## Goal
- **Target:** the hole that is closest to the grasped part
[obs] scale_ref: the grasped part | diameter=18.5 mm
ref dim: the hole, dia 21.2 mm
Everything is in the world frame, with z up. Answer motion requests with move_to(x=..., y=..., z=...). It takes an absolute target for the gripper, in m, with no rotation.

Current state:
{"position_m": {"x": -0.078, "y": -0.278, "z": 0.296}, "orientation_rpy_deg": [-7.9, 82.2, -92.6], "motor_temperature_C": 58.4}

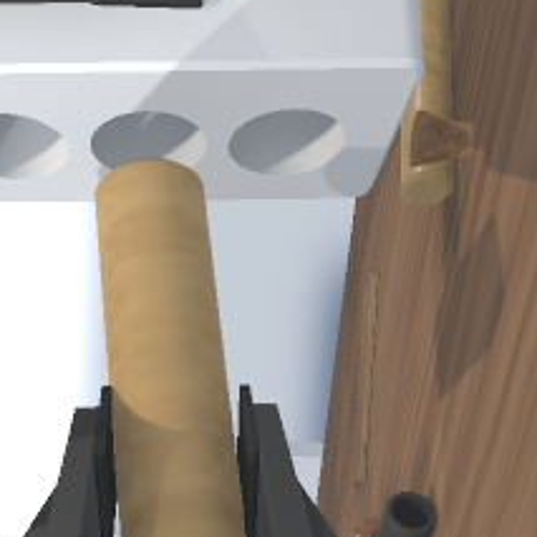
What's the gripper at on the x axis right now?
-0.078 m
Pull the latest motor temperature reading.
58.4 C
